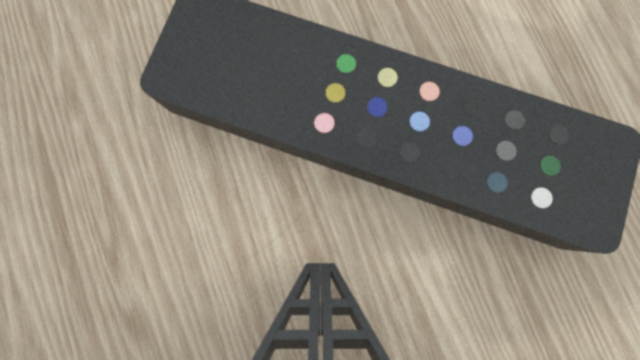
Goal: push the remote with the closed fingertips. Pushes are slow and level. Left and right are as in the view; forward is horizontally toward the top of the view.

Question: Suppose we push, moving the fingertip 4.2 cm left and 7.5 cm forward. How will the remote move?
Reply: It slides, and turns clockwise by about 10° (seen from above).

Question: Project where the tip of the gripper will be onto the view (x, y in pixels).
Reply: (215, 75)

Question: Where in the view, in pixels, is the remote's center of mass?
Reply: (382, 119)

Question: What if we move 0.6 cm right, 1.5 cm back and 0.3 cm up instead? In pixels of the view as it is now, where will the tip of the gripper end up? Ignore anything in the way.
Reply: (337, 310)

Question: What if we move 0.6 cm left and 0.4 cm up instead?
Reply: (303, 267)

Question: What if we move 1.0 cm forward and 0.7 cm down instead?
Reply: (320, 237)

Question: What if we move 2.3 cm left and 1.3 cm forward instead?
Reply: (258, 231)
